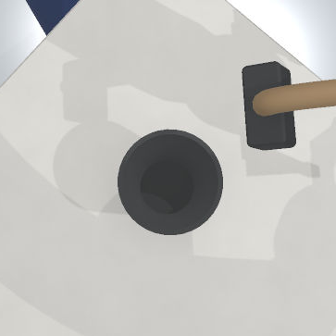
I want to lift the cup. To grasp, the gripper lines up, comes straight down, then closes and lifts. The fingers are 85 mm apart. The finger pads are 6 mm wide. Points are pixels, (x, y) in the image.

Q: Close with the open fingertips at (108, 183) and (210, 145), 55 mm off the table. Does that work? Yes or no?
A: Yes
